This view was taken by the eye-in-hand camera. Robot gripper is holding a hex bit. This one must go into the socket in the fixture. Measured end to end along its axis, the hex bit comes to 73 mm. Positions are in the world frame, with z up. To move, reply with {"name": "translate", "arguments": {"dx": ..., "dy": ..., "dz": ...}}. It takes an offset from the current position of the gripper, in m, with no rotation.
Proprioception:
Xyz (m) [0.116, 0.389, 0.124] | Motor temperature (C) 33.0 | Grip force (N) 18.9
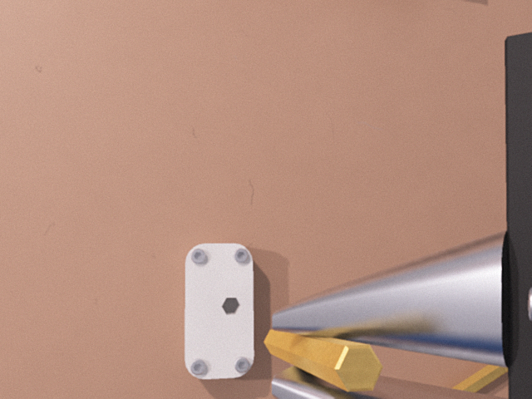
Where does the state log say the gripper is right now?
[0.116, 0.389, 0.124]

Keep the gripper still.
{"name": "translate", "arguments": {"dx": 0.000, "dy": 0.000, "dz": 0.000}}
